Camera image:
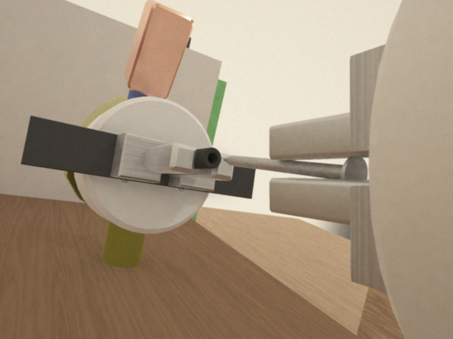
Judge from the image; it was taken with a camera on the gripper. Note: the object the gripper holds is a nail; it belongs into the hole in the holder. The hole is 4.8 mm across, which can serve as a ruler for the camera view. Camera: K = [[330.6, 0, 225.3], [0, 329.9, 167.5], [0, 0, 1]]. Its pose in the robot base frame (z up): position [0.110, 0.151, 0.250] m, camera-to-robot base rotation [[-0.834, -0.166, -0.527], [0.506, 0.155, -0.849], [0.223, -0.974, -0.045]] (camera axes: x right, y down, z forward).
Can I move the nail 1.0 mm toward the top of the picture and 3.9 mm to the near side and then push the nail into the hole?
Not yet. Tilt the nail's rear end 5.1° toward the top of the picture, pivoting on its leading end. Then make that move, and push it straight in.

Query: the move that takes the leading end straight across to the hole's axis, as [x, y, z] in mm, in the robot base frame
[4.0, 0.0, 0.0]

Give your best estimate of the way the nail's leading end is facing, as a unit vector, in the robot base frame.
[0.01, -1.00, -0.08]
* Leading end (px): (224, 159)
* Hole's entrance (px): (212, 157)
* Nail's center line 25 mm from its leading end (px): (262, 163)
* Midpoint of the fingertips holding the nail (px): (279, 169)
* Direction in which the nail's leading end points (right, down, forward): [-0.53, -0.08, 0.84]
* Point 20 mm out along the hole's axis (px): (240, 156)
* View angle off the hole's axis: 30.2°
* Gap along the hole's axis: 2.5 mm
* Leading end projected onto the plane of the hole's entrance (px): (220, 159)
